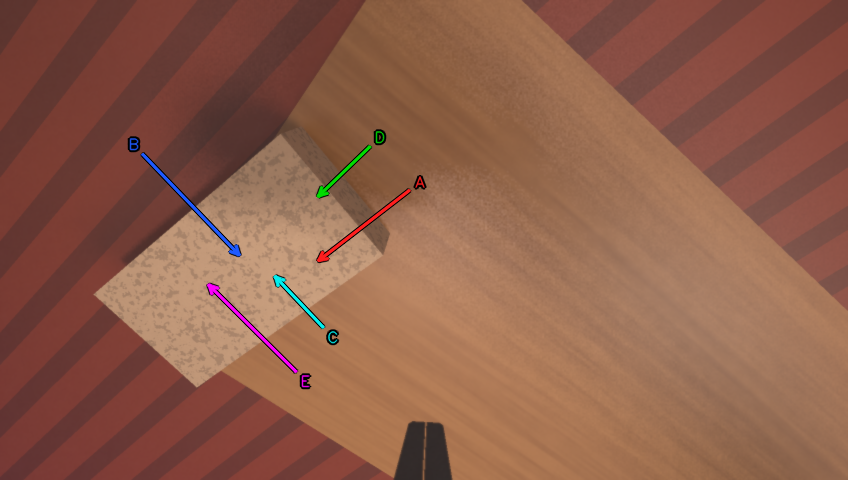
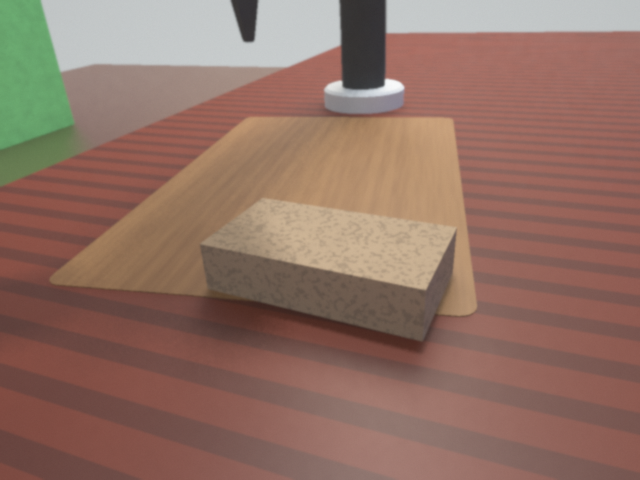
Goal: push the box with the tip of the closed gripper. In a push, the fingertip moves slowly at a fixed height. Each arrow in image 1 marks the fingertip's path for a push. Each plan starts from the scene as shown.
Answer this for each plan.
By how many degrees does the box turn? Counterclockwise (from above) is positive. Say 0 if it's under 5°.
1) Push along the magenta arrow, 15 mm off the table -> -29
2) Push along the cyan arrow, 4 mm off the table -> 0
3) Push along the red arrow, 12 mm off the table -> -12
